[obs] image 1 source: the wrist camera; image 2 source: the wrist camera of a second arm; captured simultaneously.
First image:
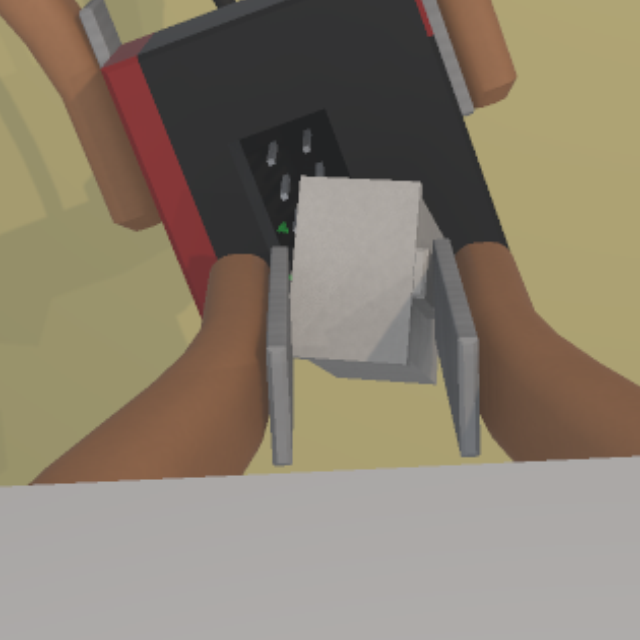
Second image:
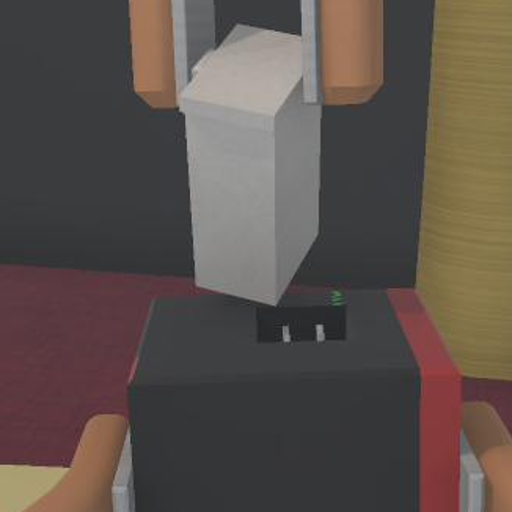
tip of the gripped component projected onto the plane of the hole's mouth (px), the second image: [259, 295]
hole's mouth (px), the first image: [301, 193]
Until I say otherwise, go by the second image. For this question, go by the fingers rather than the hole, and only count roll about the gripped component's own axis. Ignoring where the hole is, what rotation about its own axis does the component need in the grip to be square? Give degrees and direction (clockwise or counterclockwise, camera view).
8° counterclockwise
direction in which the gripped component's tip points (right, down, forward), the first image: [0.18, 0.18, 0.97]
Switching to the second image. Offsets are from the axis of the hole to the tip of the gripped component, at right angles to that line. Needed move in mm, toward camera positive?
15 mm
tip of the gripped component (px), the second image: [258, 261]
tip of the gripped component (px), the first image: [392, 310]
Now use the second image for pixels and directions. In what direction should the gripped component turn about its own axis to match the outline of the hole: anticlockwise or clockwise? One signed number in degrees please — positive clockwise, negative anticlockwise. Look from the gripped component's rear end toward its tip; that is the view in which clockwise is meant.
-23
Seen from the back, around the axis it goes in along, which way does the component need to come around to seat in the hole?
Counterclockwise
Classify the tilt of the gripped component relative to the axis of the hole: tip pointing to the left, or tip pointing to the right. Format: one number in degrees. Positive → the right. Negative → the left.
-1
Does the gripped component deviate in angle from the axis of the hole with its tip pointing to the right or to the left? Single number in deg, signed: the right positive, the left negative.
-1
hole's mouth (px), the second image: [303, 322]
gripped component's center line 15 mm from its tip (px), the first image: [372, 290]
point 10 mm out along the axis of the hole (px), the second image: [301, 240]
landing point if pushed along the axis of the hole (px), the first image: [390, 298]
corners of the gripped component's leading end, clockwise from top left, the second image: [242, 217], [318, 235], [275, 307], [196, 287]
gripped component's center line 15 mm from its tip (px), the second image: [256, 165]
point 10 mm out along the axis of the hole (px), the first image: [300, 215]
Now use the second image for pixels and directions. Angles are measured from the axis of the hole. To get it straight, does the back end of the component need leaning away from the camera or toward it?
Away from the camera
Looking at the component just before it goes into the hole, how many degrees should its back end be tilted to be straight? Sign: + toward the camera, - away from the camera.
-27°
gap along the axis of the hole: 5 mm
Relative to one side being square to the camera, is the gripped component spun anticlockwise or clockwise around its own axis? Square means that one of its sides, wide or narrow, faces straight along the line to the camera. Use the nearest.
clockwise
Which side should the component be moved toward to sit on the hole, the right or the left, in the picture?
right
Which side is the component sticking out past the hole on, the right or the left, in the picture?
left
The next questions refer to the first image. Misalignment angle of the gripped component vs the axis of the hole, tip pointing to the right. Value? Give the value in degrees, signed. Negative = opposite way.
9
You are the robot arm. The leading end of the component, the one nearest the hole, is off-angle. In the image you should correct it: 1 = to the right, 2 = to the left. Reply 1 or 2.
2
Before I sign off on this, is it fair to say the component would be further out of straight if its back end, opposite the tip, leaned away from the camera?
No
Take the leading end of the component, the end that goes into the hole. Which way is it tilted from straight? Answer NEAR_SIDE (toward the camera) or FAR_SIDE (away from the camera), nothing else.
FAR_SIDE
